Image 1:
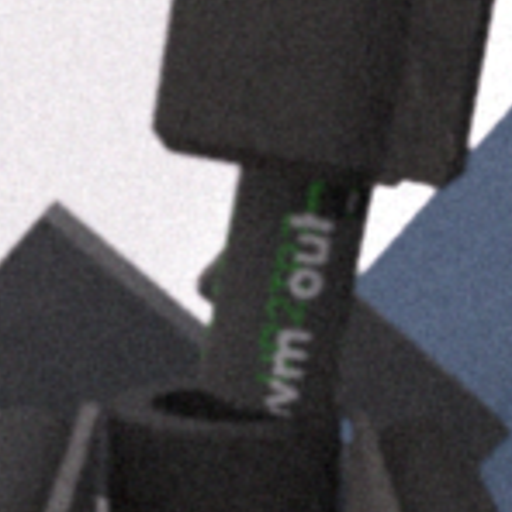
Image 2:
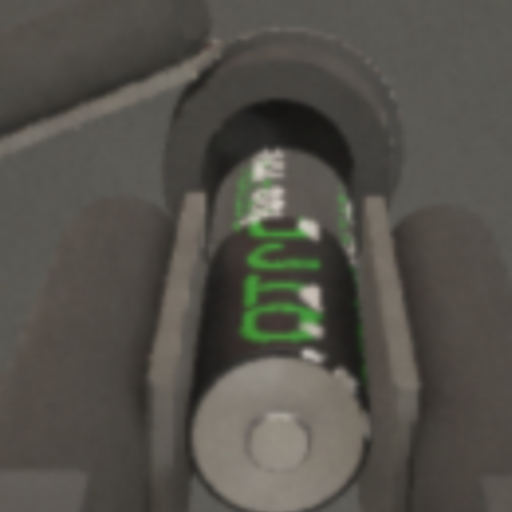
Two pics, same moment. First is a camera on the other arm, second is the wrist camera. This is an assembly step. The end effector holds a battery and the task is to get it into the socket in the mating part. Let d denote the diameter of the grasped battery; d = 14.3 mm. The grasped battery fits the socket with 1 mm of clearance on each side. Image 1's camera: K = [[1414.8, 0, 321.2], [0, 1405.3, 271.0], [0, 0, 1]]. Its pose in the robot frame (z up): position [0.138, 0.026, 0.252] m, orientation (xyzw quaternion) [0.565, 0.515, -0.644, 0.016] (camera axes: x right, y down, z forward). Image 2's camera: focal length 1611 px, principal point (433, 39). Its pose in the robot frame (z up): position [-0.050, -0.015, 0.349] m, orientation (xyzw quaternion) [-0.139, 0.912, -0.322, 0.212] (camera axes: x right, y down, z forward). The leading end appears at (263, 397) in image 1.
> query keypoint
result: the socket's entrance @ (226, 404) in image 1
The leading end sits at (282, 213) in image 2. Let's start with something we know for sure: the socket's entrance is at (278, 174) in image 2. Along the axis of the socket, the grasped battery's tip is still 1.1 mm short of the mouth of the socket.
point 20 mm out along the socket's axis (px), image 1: (233, 216)
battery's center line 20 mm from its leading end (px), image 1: (300, 212)
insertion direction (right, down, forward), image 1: [-0.05, 0.99, 0.13]
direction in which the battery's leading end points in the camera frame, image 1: [-0.20, 0.97, 0.13]
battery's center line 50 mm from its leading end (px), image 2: (278, 436)
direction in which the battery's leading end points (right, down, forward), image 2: [-0.08, -0.23, 0.97]
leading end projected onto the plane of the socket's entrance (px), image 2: (283, 211)
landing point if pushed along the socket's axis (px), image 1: (263, 407)
